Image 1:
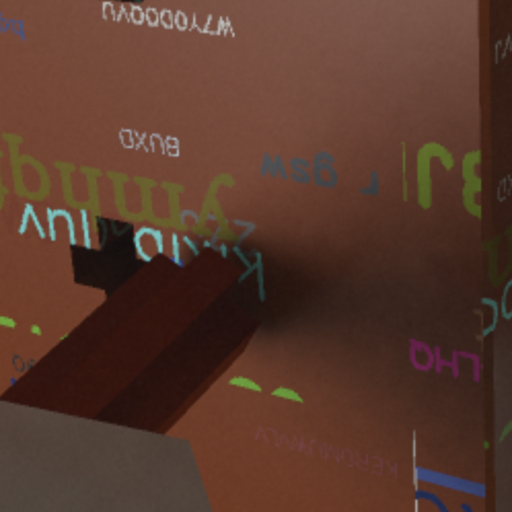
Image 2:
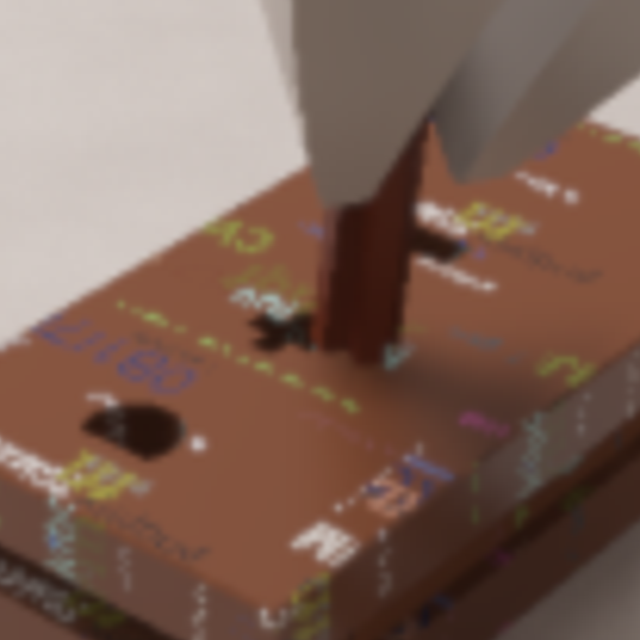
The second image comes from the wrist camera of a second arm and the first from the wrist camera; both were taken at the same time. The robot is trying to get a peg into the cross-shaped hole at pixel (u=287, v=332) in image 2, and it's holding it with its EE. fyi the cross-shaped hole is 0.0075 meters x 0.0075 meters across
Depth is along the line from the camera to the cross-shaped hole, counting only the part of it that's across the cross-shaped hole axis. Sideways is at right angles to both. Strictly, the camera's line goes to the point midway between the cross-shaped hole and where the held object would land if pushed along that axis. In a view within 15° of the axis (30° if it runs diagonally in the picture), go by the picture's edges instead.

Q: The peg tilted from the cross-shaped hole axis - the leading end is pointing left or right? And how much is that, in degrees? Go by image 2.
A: Left, 5.5°
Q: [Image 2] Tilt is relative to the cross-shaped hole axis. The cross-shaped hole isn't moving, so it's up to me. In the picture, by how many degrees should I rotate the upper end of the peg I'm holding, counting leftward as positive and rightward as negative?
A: 5.5°
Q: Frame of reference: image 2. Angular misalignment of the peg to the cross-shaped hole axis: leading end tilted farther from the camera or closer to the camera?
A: Farther
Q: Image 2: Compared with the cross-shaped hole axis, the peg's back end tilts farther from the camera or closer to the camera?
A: Closer
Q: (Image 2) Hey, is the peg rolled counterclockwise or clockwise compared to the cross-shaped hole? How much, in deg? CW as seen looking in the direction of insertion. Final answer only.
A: Clockwise, 30.2°
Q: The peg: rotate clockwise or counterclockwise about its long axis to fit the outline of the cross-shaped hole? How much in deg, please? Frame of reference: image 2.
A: Counterclockwise, 30.2°
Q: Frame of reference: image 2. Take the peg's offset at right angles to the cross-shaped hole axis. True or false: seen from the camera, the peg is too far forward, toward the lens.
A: True
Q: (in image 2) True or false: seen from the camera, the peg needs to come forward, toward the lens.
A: False
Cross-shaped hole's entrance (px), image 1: (120, 274)
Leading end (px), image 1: (201, 301)
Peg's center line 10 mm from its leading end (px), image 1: (118, 382)
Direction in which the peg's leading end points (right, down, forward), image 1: [0.53, -0.49, 0.69]
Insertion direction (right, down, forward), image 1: [0.62, -0.47, 0.62]
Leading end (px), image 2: (355, 340)
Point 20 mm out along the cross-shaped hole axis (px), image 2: (285, 132)
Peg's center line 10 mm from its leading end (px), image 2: (367, 245)
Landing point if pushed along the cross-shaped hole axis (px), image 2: (355, 357)
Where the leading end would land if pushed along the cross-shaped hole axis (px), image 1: (218, 288)
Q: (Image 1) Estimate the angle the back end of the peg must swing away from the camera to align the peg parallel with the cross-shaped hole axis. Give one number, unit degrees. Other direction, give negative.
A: 5.4
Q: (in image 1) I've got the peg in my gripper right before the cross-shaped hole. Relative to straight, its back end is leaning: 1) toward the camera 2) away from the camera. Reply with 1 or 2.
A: 1
